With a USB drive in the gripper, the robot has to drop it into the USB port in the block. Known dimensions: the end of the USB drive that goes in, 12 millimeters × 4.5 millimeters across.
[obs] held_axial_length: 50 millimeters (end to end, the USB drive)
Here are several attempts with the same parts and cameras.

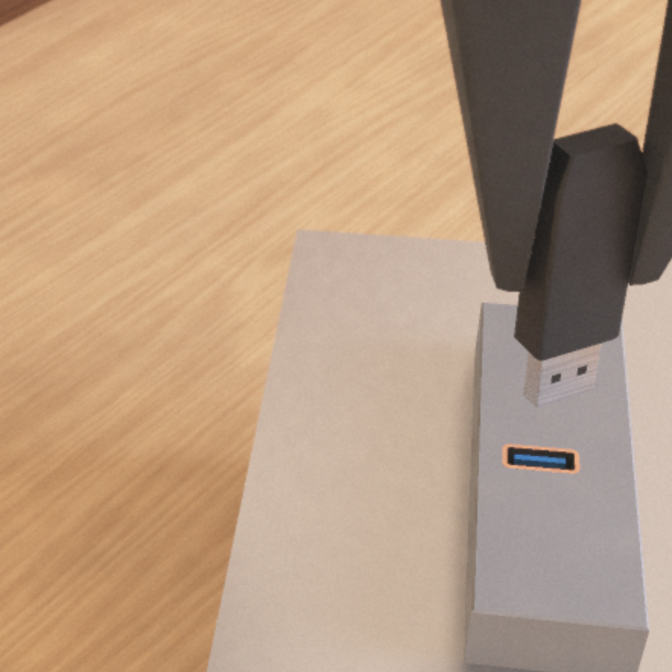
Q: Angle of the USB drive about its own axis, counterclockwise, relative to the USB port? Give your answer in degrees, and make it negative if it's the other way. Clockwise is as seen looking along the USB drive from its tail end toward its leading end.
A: 31

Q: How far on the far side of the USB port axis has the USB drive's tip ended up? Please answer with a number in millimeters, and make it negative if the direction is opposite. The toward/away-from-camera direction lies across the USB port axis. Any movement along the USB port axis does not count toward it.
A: -6

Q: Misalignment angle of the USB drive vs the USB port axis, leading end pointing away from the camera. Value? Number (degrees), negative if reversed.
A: -1

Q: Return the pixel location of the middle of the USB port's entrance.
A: (540, 458)

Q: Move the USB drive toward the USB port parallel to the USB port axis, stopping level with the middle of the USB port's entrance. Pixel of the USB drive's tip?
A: (542, 478)

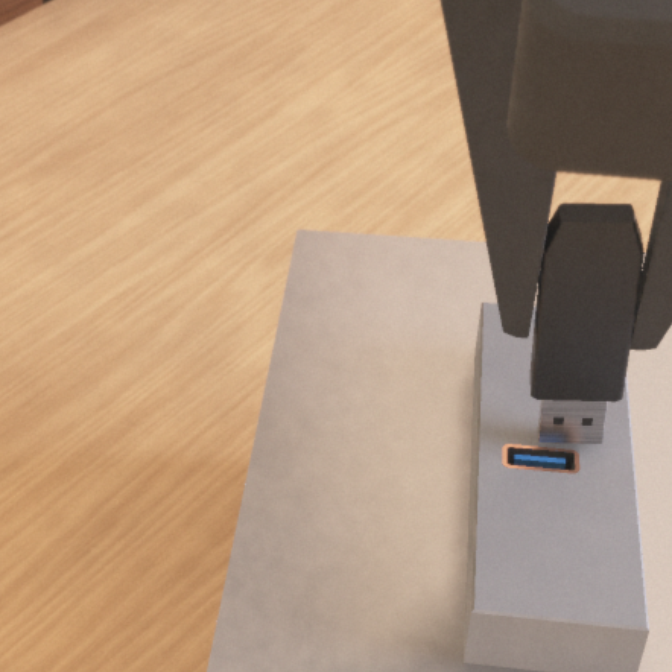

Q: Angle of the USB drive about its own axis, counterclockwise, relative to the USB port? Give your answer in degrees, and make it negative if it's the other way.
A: 1

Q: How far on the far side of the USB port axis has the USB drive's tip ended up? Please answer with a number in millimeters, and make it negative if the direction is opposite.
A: 7

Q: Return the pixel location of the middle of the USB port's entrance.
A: (540, 458)

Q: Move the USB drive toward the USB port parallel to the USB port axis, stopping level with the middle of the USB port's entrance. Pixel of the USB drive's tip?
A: (568, 440)

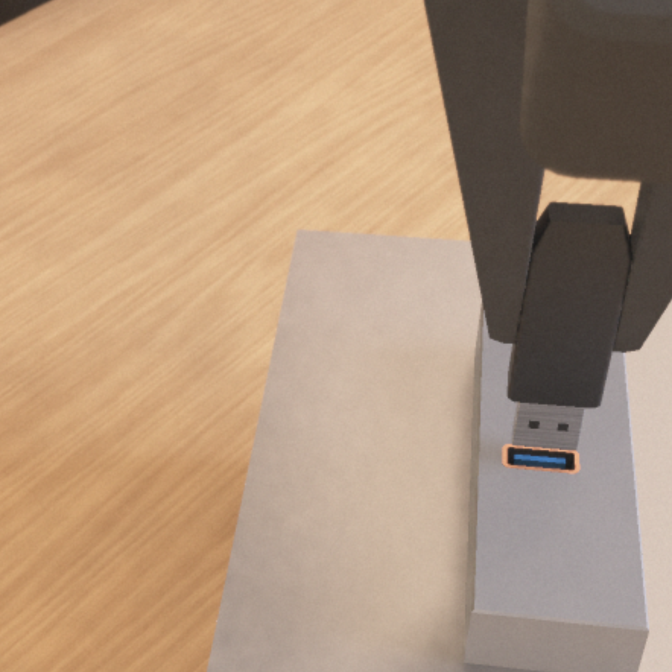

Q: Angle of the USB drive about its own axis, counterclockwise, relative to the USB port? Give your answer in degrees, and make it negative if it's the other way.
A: 0

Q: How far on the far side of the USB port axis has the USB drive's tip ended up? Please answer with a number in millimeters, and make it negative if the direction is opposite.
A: 0

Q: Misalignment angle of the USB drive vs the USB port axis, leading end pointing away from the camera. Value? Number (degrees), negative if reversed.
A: 0

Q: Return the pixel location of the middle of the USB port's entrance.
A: (540, 458)

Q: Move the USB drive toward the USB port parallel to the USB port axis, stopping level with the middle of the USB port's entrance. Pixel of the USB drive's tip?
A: (540, 458)
